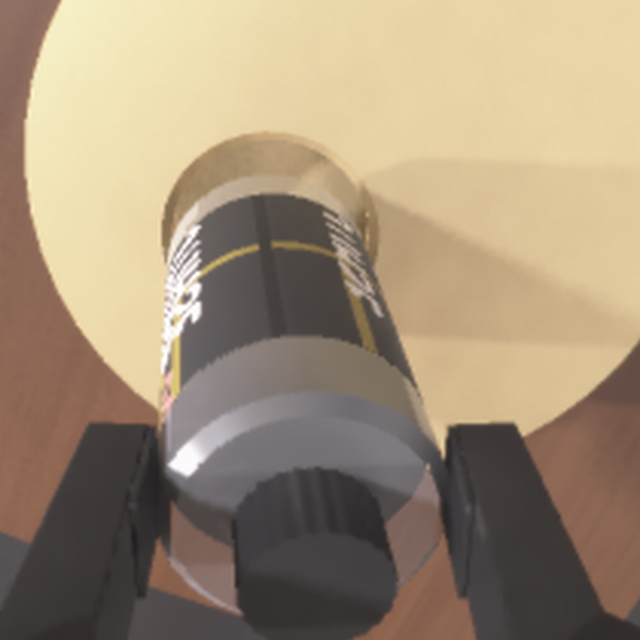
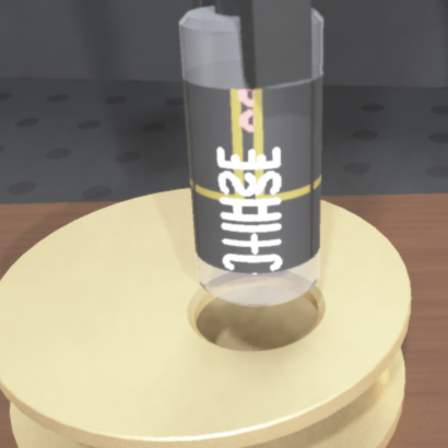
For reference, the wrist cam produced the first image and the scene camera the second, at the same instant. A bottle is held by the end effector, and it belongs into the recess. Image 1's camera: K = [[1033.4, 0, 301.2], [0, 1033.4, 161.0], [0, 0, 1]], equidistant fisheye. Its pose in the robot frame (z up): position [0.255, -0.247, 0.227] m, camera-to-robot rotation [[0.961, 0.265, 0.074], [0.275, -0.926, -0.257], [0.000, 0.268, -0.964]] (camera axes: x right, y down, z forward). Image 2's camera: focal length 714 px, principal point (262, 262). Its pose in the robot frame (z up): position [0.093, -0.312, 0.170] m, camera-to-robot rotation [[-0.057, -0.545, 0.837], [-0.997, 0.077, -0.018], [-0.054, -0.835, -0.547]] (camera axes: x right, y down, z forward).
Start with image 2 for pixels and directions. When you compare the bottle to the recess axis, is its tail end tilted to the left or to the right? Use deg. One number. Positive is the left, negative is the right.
-2.1
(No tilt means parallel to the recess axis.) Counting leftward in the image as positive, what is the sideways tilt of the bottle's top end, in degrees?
-2.1°
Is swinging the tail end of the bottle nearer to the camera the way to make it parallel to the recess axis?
Yes
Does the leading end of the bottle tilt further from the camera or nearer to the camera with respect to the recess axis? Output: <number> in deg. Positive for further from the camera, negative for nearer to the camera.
-6.3
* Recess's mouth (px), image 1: (269, 238)
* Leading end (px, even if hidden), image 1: (266, 263)
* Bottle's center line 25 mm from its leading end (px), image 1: (276, 327)
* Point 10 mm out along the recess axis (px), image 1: (268, 256)
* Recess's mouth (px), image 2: (256, 306)
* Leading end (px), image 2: (258, 278)
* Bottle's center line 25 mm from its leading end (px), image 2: (256, 200)
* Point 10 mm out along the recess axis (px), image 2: (254, 279)
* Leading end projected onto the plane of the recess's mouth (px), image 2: (260, 306)
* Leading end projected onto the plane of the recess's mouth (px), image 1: (268, 244)
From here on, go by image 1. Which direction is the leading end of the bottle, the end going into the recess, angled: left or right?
left
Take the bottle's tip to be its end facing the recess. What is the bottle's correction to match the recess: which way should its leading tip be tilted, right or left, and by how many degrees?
Right, 5.8 degrees
